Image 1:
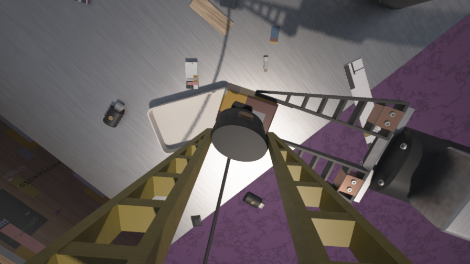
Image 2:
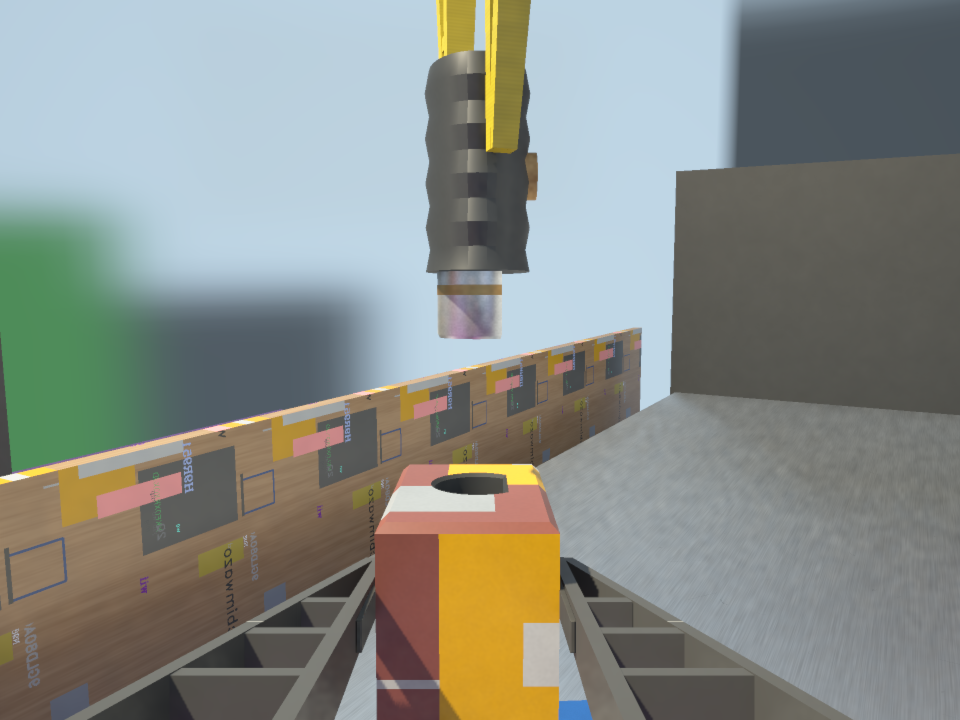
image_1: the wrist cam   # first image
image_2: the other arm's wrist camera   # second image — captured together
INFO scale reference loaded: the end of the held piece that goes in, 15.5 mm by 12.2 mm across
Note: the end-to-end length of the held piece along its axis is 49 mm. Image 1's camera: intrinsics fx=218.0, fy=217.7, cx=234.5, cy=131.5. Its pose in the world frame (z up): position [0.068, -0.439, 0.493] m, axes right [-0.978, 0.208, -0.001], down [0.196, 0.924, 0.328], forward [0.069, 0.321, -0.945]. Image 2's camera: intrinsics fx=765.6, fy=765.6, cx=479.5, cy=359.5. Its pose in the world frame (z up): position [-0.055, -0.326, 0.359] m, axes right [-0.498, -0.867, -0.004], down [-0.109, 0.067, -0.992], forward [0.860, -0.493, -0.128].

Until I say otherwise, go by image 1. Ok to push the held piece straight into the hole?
Yes. It's lined up and straight, so push it straight in.
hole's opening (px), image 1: [241, 110]
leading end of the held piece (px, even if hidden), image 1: [241, 118]
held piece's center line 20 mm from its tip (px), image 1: [240, 126]
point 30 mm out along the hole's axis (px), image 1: [240, 119]
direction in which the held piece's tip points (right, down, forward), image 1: [0.04, -0.31, 0.95]
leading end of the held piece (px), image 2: [477, 337]
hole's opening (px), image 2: [477, 483]
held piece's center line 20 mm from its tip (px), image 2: [477, 231]
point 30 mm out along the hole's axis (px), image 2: [477, 329]
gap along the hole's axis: 28 mm
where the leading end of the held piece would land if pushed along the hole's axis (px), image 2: [477, 483]
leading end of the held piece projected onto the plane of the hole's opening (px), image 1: [241, 110]
